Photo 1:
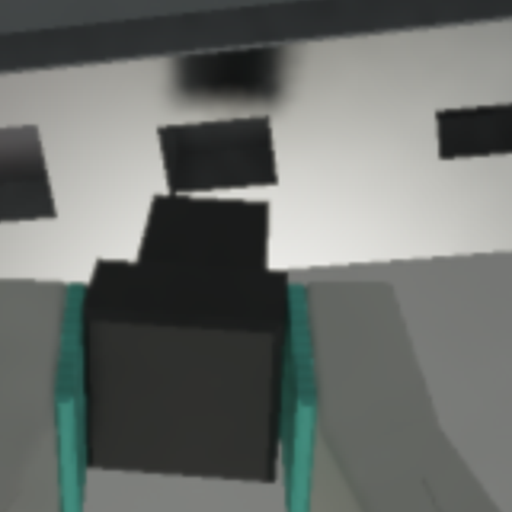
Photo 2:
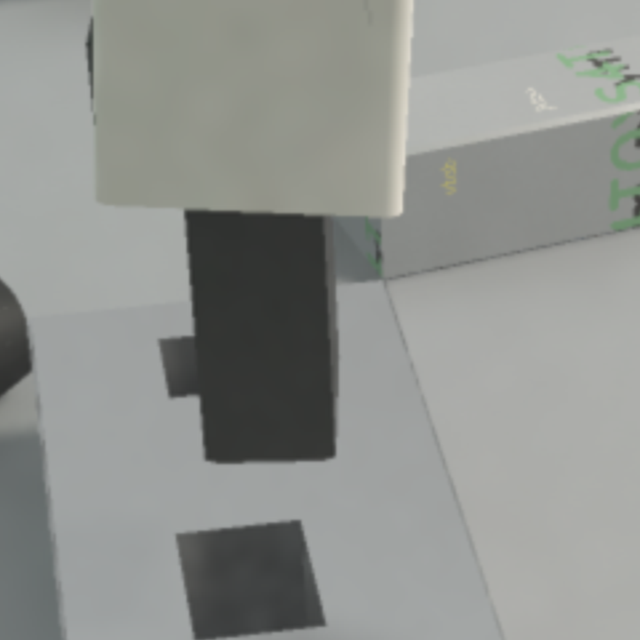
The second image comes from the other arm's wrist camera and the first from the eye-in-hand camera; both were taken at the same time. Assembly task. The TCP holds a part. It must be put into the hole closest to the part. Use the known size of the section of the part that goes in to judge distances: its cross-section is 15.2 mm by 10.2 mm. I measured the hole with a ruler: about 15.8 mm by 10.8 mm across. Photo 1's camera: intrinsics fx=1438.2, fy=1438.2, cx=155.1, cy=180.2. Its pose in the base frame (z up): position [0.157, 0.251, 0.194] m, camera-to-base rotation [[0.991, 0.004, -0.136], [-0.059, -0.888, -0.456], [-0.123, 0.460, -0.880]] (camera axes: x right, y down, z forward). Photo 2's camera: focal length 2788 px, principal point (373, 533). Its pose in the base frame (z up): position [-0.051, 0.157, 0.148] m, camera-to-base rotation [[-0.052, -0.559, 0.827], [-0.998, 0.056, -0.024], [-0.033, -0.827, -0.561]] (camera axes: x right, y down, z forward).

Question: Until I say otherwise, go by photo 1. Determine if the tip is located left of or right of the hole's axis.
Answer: Right
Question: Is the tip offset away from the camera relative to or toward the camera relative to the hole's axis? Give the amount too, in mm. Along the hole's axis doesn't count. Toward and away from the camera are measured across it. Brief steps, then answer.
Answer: Photo 1: tip at (211, 228), hole at (218, 156)
Photo 2: tip at (274, 417), hole at (249, 578)
Let g be the gap along the axis, d the offset away from photo 1's camera, and s the offset to the right in photo 1
s ≈ 0.9 mm
In photo 1 it looks 9.4 mm out along the axis: 0.45 g + 0.89 d = 9.4
In photo 2 it looks 12.7 mm out along the axis: 0.82 g - 0.13 d + 0.56 s = 12.7
Solving: g = 15.3 mm, d = 2.8 mm
Answer: Away, 2.8 mm
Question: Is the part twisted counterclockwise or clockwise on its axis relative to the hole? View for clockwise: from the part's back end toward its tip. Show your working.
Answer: Across its tip, its midline runs from (161, 225) to (262, 231)
Matched to the hole, that would run from (162, 232) to (262, 223)
So it's rolled about 9° clockwise
Answer: Clockwise
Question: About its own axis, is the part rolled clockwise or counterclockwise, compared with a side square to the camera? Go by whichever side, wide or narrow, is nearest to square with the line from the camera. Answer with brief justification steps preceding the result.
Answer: Across its tip, its midline runs from (161, 225) to (262, 231)
Square to the camera, that would run from (162, 218) to (261, 237)
So it's rolled about 8° counterclockwise
Answer: Counterclockwise
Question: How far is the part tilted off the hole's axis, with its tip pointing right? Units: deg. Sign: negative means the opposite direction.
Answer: 0
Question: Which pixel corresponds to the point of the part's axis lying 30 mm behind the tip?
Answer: (187, 357)
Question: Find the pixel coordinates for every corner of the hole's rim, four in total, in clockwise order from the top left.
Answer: (156, 126), (269, 115), (279, 185), (168, 195)
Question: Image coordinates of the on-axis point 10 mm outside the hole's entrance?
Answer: (211, 189)
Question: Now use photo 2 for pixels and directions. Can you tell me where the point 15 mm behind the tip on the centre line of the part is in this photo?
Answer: (263, 252)
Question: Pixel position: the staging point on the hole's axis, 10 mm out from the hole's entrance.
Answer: (241, 477)
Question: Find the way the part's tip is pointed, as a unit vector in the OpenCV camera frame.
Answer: [0.04, 0.83, 0.56]
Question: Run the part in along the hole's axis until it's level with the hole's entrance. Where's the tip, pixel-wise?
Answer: (284, 574)
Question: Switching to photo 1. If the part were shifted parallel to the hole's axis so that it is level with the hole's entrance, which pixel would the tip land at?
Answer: (221, 174)
